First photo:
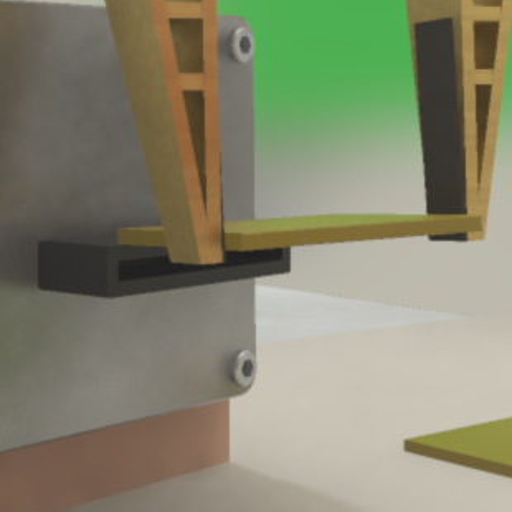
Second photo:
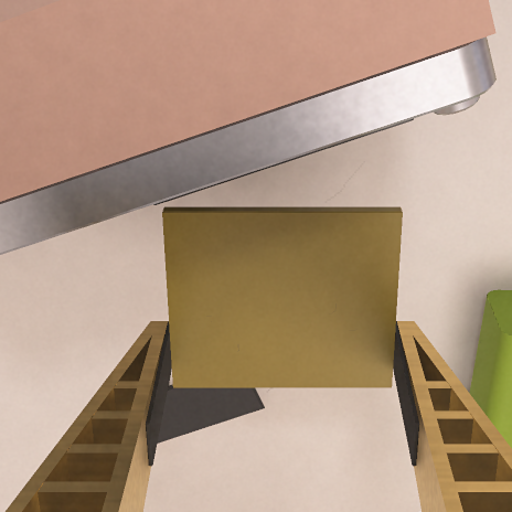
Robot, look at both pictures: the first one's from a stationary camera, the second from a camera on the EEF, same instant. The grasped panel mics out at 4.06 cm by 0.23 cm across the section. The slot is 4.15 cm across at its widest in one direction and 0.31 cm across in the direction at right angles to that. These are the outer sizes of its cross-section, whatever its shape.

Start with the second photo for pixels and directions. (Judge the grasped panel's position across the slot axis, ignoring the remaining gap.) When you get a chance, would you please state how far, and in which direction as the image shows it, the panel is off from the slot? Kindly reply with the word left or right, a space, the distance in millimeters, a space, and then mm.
left 2.9 mm
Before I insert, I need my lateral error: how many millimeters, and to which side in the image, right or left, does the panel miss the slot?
2.9 mm, left
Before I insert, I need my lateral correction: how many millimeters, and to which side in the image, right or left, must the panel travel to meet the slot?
2.9 mm, right
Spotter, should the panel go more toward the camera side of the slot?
No
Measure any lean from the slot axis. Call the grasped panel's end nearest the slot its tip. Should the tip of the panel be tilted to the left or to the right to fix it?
The tip should be tilted to the left.
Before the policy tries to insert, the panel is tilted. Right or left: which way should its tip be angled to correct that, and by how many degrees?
Left, 19 degrees
